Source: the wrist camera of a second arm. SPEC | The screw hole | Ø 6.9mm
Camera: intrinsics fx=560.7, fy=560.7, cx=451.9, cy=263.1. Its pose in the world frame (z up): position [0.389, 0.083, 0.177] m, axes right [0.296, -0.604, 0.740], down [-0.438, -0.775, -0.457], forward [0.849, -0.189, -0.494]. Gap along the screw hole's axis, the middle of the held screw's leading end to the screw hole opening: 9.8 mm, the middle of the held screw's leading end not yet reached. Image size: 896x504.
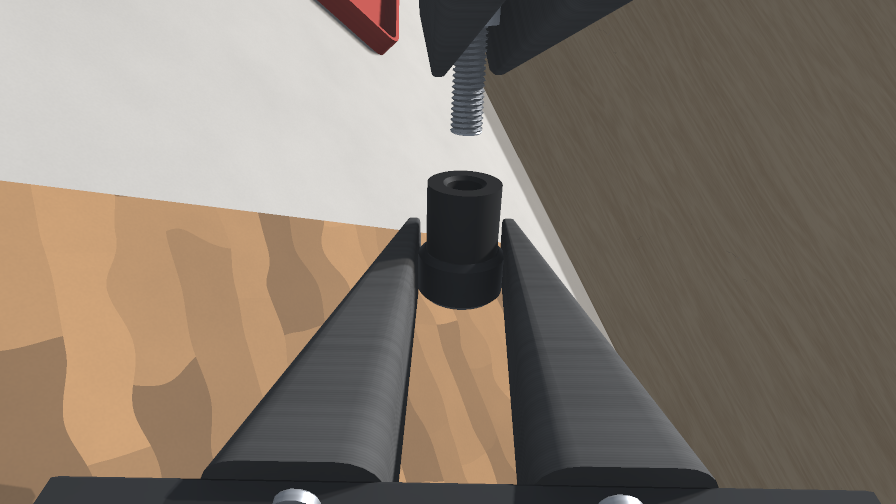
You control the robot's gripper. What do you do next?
It's lined up and straight, so push it straight in.
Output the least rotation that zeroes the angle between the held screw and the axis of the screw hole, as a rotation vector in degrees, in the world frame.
[0, 0, 0]
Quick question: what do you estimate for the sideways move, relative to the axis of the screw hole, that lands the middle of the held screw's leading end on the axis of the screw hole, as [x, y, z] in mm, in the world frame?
[0.3, -0.1, 0.1]
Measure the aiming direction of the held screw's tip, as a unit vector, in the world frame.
[0.00, -0.75, -0.66]
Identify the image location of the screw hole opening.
(465, 182)
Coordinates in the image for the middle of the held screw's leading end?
(466, 132)
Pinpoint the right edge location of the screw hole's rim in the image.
(483, 183)
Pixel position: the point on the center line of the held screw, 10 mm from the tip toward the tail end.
(469, 75)
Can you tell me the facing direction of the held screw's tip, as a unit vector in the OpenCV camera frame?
[-0.04, 0.88, 0.47]
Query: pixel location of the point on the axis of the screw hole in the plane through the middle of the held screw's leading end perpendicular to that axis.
(467, 131)
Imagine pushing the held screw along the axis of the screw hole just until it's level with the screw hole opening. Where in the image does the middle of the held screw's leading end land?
(463, 183)
